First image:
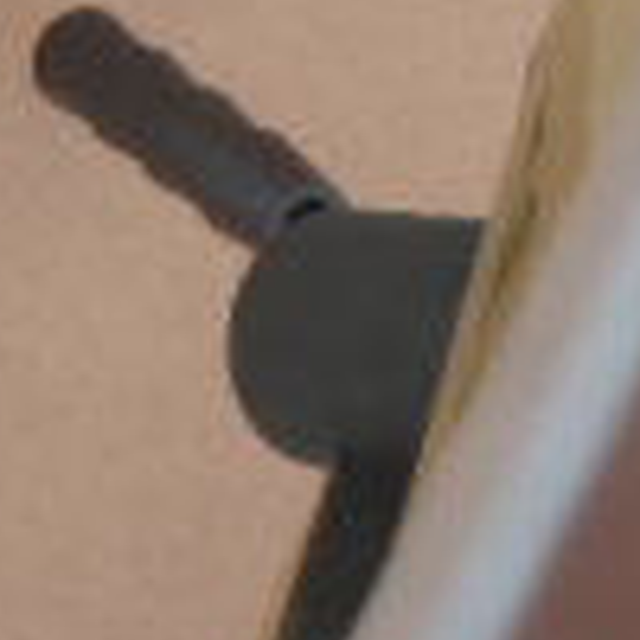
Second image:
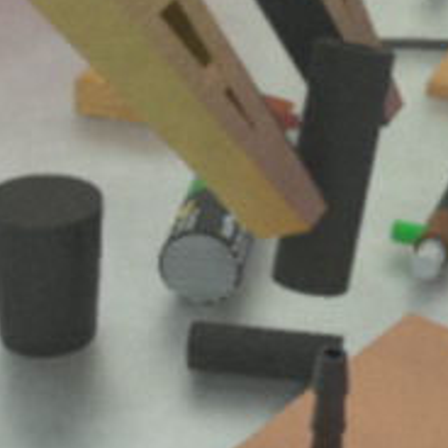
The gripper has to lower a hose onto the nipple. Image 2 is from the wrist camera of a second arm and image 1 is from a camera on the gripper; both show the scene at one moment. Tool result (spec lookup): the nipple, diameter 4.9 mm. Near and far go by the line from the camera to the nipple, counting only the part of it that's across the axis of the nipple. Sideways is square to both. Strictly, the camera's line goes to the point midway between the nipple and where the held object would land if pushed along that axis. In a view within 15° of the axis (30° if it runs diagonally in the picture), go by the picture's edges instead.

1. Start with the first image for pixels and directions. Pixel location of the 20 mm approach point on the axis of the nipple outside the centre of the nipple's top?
(547, 405)
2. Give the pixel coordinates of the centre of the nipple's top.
(309, 228)
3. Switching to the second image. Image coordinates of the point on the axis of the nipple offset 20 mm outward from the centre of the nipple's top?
(343, 215)
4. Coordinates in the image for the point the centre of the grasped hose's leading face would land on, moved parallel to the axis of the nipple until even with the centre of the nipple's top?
(305, 351)
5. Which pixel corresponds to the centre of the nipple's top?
(333, 353)
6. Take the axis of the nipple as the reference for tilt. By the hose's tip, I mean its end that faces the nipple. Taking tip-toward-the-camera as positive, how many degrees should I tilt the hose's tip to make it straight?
-14.8 degrees
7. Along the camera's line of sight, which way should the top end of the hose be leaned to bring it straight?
Toward the camera
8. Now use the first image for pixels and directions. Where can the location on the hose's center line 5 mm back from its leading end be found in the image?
(405, 346)
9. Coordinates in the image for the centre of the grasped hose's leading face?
(336, 338)
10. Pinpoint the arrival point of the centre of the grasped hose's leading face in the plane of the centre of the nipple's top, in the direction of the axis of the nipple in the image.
(227, 252)
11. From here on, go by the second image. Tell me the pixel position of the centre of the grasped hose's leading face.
(309, 285)
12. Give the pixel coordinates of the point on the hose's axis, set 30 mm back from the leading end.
(355, 49)
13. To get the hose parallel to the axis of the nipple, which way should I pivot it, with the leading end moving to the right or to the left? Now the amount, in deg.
Right, 7.3 deg
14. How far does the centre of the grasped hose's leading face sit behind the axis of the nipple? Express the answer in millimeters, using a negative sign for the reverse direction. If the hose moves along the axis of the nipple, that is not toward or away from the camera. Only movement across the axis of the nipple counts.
0.0
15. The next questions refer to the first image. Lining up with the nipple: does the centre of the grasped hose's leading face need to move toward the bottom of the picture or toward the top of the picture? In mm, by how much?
Up, 2.7 mm
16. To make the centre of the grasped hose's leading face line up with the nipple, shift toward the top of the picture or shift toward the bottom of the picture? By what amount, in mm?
Up, 2.7 mm
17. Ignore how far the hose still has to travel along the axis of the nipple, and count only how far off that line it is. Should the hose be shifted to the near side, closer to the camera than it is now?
No
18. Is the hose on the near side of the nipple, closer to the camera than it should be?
Yes
